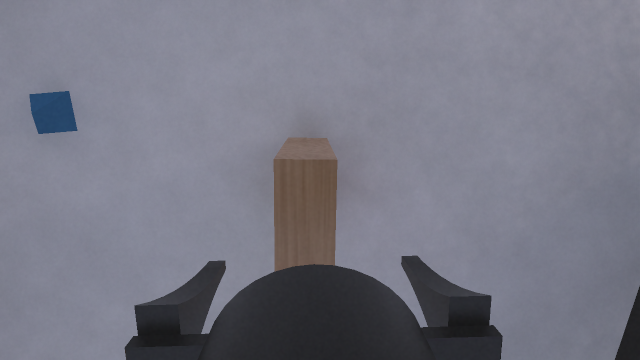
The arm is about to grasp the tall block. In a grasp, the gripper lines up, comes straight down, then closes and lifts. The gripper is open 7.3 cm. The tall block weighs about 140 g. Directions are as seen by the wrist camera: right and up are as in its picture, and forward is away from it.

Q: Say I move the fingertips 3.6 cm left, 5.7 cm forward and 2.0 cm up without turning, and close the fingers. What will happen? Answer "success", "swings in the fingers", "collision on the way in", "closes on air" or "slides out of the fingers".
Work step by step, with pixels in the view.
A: Open fingertips: (186, 206) and (315, 203)
Their height above the table: 9.1 cm
Way in: a finger hits the tall block at (326, 213).
Answer: collision on the way in

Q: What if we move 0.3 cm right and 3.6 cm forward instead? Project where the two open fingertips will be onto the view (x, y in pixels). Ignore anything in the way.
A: (248, 248) and (391, 245)

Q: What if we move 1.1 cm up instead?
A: (225, 239) and (401, 234)

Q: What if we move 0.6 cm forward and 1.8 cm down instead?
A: (228, 303) and (398, 298)

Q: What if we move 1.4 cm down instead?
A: (225, 298) and (401, 294)
